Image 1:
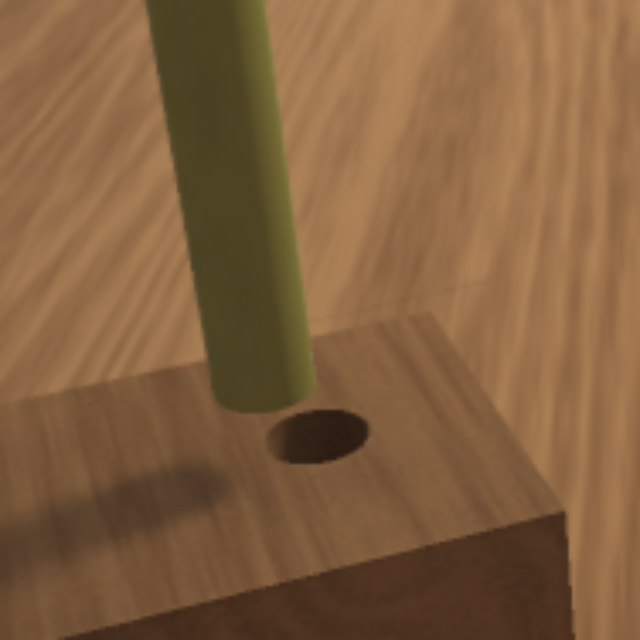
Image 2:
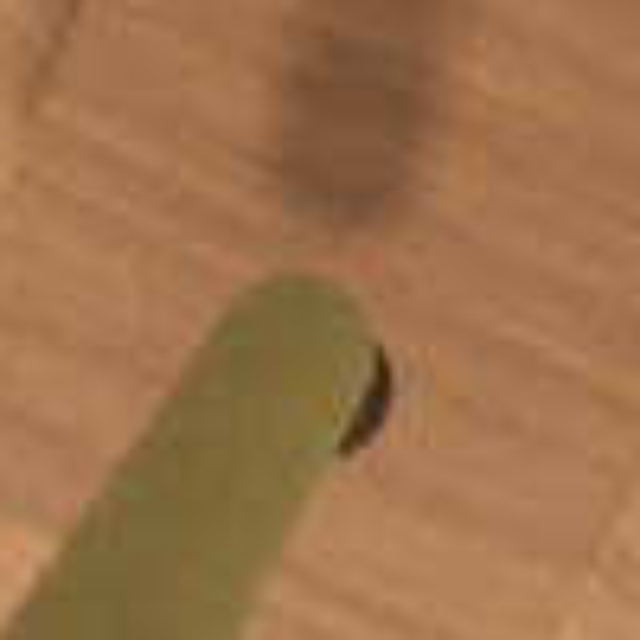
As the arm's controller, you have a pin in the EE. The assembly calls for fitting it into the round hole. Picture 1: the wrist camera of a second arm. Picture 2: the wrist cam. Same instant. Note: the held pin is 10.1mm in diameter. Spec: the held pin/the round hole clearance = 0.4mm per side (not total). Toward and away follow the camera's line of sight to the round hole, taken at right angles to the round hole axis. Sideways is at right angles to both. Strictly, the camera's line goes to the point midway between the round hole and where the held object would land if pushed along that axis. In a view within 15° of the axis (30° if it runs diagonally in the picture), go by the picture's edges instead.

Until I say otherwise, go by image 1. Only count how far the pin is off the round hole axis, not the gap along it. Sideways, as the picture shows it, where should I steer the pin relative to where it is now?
Further right
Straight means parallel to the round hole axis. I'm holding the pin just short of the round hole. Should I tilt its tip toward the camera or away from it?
Toward the camera.
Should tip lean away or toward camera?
toward
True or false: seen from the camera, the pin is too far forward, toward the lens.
True
